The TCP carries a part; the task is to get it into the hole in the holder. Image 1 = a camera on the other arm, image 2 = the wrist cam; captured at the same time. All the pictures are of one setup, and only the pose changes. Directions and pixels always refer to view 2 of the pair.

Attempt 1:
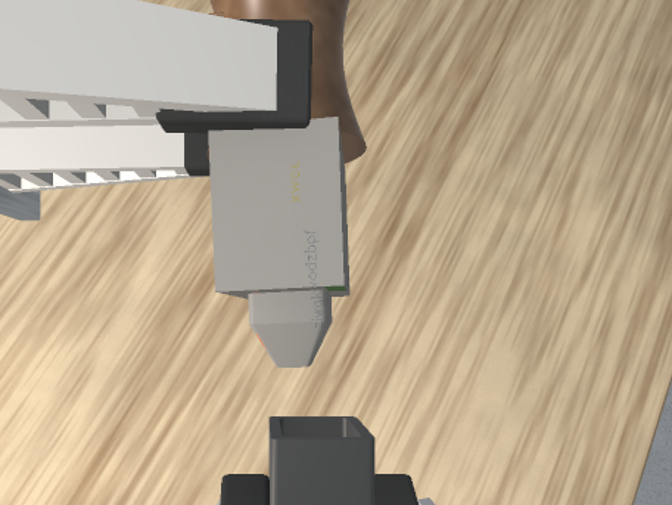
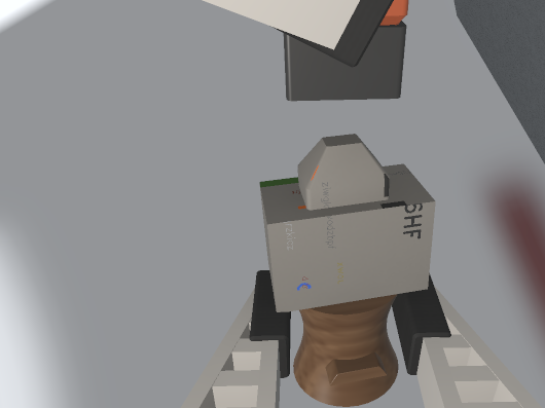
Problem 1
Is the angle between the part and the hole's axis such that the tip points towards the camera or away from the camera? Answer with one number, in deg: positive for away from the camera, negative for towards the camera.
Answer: 2
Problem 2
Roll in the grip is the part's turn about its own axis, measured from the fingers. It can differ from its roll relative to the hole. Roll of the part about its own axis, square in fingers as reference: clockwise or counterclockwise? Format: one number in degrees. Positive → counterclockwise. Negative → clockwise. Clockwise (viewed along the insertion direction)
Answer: -9
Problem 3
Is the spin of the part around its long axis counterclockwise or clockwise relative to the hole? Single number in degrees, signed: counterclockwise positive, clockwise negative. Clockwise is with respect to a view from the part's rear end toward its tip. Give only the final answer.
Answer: -9
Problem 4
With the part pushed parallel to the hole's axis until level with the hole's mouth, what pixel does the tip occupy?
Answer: (342, 92)
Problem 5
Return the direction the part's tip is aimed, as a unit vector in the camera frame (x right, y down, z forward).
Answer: [-0.05, -0.89, -0.46]

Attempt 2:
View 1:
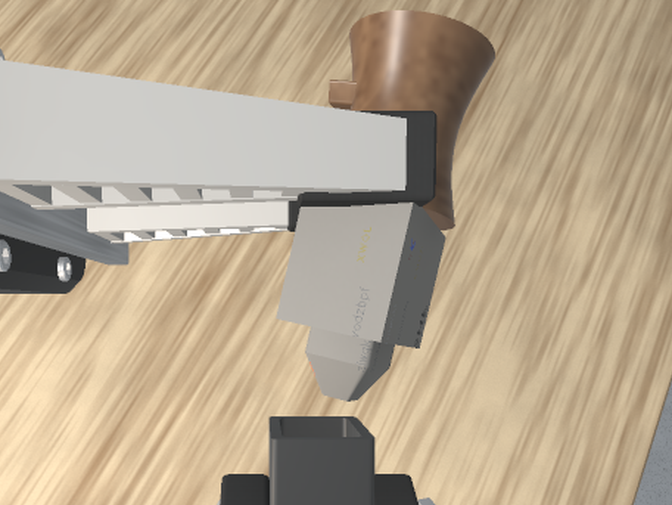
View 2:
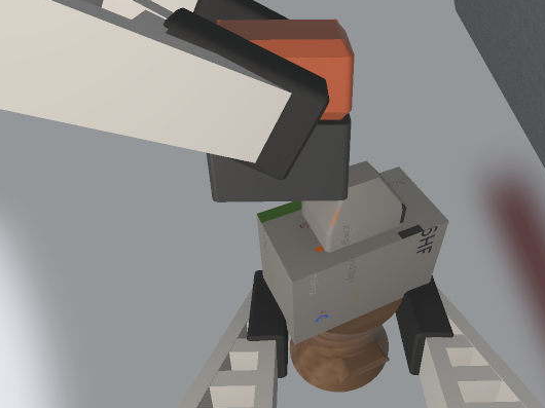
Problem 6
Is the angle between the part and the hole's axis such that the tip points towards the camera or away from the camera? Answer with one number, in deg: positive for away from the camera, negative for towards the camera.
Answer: -12
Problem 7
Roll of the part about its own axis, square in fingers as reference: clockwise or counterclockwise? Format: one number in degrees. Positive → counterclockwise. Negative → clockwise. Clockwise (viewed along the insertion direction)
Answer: -24
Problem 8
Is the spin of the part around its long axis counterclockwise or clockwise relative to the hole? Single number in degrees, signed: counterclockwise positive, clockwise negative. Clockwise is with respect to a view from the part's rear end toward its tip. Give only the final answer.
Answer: -24
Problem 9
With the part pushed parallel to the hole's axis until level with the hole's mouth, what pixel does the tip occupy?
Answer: (357, 159)
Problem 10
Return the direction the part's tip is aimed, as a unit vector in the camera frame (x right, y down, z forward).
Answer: [0.01, -0.73, -0.68]

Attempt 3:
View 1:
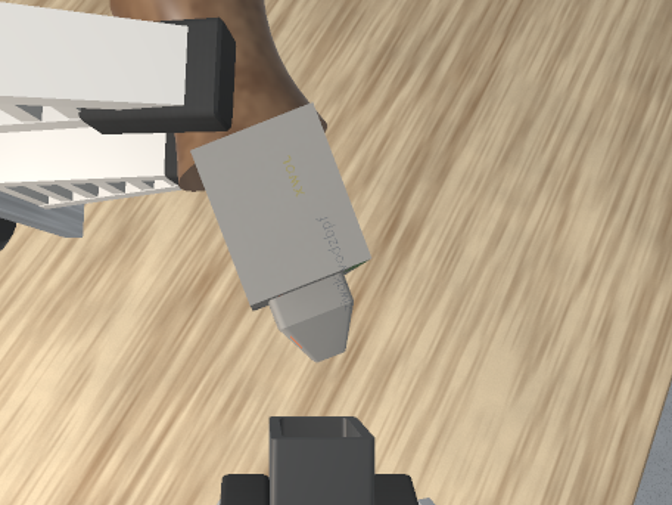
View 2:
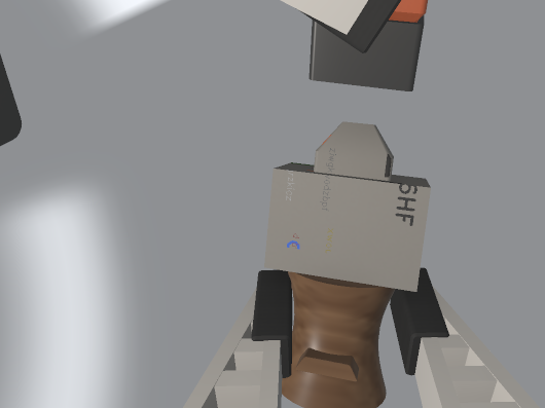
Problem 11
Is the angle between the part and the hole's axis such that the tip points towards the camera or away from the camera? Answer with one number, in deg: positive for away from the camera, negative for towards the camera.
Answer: 21
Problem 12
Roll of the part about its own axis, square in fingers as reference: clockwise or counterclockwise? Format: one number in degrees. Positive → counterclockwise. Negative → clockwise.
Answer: 12
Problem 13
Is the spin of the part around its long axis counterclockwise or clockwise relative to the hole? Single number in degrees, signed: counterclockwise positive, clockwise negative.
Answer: 0
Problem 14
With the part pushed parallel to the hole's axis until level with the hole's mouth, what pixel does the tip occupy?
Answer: (365, 73)
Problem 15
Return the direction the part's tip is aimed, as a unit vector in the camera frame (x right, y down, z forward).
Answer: [0.10, -0.99, -0.13]
